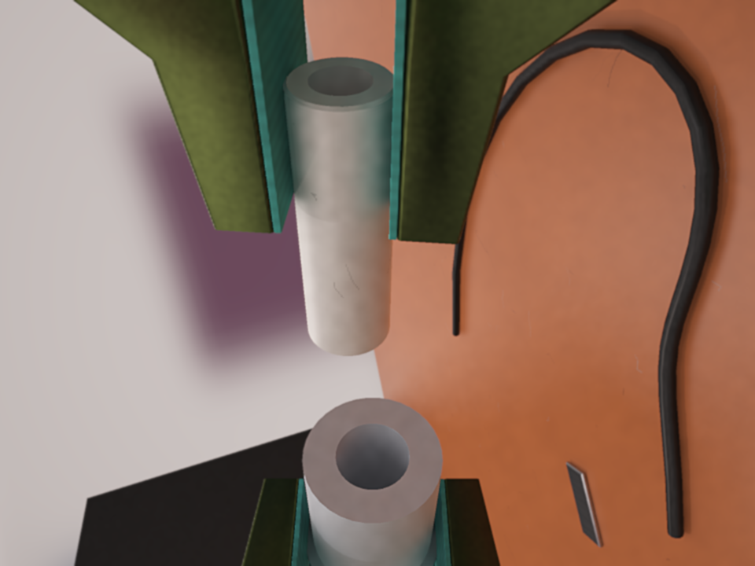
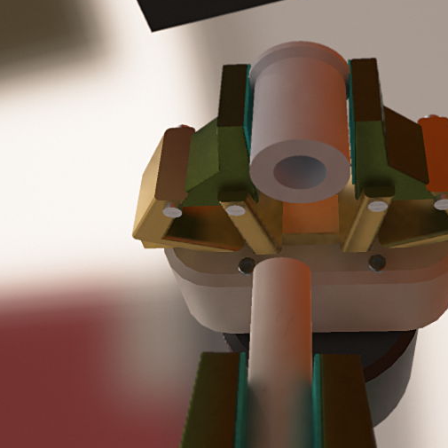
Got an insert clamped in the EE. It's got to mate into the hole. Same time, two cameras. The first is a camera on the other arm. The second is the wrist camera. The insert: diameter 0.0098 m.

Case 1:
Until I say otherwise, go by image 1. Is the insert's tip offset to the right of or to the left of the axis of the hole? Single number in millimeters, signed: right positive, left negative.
-2.8

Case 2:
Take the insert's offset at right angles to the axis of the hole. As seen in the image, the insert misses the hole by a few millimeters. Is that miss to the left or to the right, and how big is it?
To the left, 2.8 mm

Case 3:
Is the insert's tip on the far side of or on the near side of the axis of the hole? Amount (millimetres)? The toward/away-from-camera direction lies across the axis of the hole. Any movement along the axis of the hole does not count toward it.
Far side, 3.3 mm

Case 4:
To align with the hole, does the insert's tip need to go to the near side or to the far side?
Near side
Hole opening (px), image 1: [372, 455]
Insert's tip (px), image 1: [349, 324]
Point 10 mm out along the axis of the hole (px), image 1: [372, 415]
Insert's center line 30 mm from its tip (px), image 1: [340, 89]
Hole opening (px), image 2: [300, 172]
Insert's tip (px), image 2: [282, 272]
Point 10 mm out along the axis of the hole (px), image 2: [300, 214]
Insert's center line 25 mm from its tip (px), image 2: [279, 423]
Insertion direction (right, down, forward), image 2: [0.02, -0.73, 0.68]
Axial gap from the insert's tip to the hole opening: 24.3 mm
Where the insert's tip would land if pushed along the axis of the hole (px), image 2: [284, 163]
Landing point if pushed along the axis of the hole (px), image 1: [353, 435]

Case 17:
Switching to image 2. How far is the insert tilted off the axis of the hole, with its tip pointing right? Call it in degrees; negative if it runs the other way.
0
